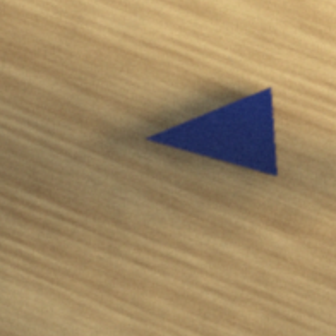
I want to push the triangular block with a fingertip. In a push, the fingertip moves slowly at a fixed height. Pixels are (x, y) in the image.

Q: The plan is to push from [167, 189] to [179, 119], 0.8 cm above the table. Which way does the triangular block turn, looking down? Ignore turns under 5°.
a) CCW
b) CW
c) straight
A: b
